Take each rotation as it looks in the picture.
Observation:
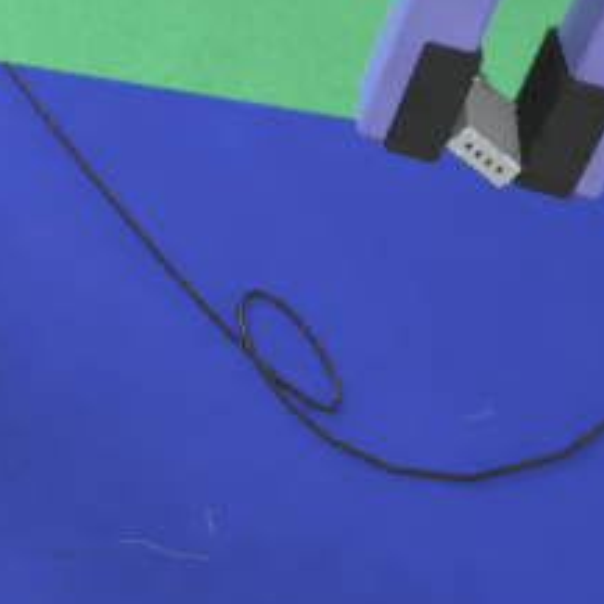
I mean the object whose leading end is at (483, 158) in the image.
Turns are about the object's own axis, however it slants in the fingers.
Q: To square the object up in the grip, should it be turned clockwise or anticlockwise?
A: Anticlockwise
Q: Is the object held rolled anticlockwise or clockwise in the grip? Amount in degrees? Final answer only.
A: Clockwise, 24°
